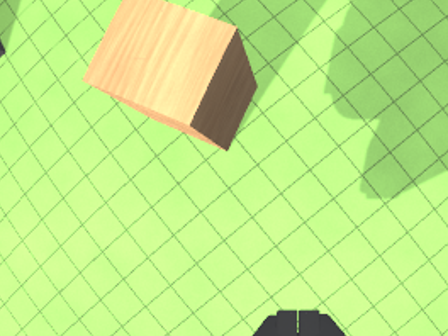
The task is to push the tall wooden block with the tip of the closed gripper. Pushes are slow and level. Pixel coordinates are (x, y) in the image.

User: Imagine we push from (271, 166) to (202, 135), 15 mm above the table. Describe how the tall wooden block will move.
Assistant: It slides, and turns clockwise by about 35° (seen from above).
